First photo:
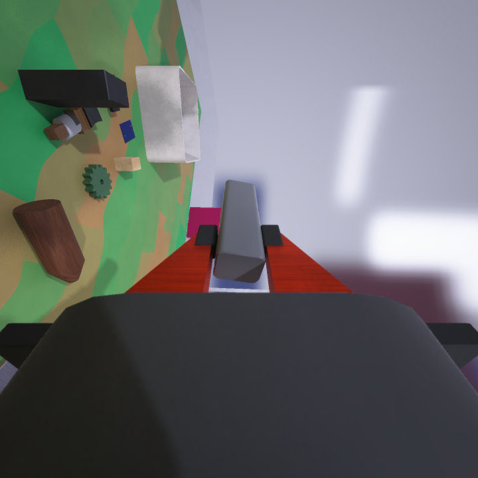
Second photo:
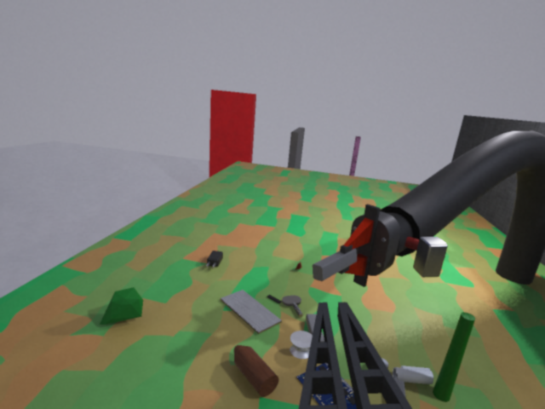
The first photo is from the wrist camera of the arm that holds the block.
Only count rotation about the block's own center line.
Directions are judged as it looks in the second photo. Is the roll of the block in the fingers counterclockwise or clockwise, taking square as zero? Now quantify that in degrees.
11.2° counterclockwise
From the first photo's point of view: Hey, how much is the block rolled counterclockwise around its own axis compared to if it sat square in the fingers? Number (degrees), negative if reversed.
-11.2
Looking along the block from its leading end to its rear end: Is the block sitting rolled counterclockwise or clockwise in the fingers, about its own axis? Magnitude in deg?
11.2° counterclockwise
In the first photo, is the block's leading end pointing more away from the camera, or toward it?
away
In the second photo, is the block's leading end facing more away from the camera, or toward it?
toward
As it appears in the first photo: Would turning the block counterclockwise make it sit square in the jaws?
yes
